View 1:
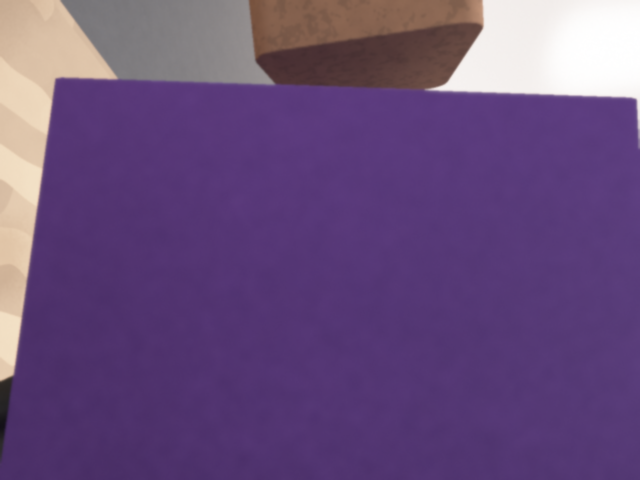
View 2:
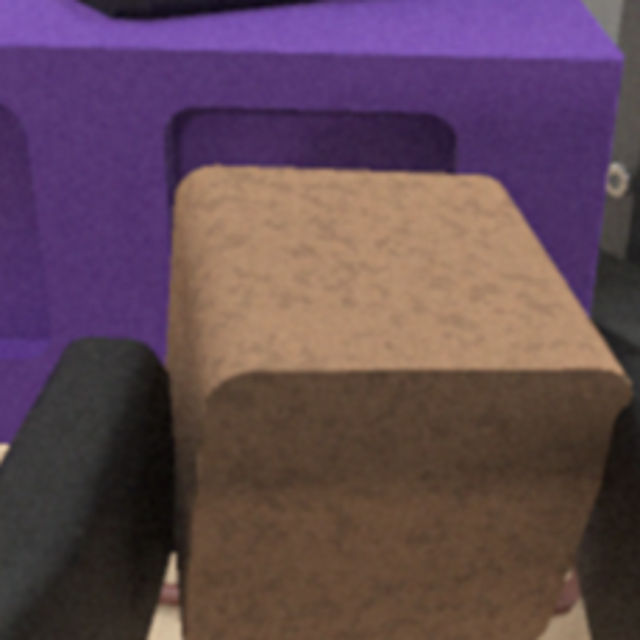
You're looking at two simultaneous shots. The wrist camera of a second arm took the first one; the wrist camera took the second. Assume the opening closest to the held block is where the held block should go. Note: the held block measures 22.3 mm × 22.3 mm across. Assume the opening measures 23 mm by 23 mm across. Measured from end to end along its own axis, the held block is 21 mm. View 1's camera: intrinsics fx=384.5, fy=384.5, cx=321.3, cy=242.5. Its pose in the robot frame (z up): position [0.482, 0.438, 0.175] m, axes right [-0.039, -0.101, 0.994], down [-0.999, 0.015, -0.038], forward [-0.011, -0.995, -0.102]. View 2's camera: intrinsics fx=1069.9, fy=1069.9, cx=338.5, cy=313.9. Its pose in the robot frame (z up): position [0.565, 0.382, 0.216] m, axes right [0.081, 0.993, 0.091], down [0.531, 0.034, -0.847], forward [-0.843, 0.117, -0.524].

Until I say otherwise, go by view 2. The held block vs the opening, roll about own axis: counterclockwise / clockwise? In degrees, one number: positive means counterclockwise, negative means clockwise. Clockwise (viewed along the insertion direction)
-7
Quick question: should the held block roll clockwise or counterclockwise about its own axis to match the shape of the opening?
counterclockwise
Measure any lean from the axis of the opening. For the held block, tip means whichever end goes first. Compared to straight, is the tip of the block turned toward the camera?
Yes
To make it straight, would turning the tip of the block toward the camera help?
No
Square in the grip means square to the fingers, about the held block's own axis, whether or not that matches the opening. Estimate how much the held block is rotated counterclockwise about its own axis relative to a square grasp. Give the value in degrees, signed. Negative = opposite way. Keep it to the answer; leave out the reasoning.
-8
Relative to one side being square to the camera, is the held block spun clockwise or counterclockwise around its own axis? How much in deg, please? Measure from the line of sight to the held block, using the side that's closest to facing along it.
clockwise, 22°
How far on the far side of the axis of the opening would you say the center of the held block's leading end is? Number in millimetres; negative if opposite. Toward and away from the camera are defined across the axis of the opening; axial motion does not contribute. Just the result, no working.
-1
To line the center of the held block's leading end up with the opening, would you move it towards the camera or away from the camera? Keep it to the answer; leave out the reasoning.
away
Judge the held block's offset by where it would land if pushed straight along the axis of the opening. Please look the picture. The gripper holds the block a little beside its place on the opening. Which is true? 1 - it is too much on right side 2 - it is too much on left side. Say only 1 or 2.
1
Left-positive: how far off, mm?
-2 mm
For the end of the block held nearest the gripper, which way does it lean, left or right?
right
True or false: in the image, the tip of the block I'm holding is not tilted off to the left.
False
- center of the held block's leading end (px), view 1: (366, 74)
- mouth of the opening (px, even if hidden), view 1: (354, 185)
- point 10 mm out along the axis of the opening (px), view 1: (357, 108)
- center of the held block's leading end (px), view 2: (329, 313)
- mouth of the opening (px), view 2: (310, 247)
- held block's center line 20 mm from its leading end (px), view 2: (394, 519)
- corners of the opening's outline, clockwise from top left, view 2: (161, 105), (460, 113), (443, 374), (178, 364)
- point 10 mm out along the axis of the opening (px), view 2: (300, 302)
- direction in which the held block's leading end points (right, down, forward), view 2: [-0.18, -0.57, 0.80]
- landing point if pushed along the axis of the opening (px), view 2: (339, 239)
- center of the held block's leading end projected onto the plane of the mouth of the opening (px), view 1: (362, 180)
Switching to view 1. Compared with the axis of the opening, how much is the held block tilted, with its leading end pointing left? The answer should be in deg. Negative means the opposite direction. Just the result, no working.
-7
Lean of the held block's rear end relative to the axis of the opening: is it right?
no
